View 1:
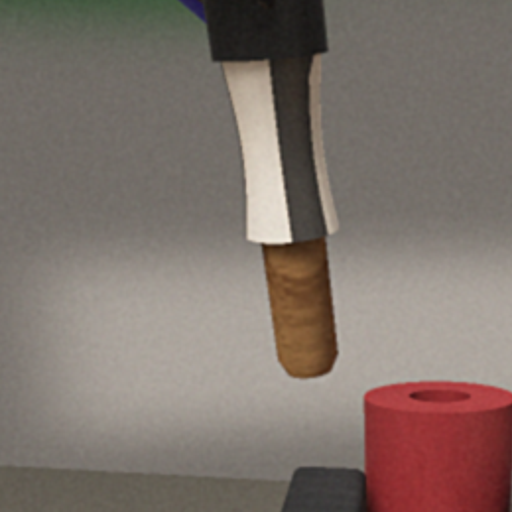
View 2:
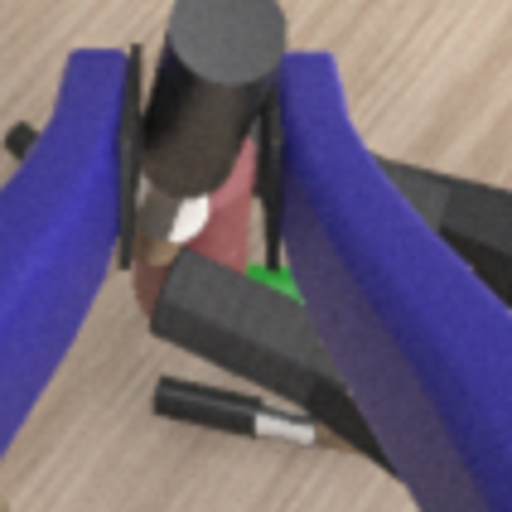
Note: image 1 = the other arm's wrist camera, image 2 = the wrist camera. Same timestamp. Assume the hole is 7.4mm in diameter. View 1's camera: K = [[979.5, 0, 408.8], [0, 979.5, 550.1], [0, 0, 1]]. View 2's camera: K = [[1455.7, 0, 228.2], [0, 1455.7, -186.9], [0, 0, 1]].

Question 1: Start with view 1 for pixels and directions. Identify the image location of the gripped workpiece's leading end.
(309,370)

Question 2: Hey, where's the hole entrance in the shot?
(439,395)

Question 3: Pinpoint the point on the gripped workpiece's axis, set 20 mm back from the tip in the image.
(287,190)

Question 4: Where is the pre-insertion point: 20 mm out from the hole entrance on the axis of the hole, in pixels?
(442,217)

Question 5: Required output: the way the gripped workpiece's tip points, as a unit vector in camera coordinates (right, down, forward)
[0.07, 0.86, 0.51]

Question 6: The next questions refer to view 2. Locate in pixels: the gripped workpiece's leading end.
(154,242)

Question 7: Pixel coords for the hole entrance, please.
(189,155)

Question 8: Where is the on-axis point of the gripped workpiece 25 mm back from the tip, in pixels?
(177,174)

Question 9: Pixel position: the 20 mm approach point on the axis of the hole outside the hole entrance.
(189,79)

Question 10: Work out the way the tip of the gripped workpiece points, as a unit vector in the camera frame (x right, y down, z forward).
[-0.15, 0.56, 0.81]

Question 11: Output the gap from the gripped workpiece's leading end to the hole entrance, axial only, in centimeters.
0.32

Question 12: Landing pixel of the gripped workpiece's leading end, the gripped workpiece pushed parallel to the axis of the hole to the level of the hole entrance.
(154,253)

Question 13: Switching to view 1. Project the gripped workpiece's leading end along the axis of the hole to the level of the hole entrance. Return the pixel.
(310,397)

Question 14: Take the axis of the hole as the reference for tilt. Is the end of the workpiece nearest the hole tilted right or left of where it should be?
right

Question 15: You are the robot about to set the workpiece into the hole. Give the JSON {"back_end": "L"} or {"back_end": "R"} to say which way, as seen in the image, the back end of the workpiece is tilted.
{"back_end": "L"}

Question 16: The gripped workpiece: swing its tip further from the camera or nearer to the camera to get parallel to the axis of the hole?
nearer

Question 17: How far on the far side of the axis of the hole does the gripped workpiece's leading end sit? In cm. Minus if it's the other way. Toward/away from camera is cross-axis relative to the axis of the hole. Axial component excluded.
-0.07

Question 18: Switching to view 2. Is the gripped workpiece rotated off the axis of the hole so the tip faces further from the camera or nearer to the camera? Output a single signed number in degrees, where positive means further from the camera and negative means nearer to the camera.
8

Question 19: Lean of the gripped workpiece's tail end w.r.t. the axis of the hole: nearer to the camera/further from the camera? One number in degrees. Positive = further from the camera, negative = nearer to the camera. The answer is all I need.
-8

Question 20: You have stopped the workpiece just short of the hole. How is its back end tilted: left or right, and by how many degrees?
Right, 7°

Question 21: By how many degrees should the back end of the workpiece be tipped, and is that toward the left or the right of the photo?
7°, toward the left.
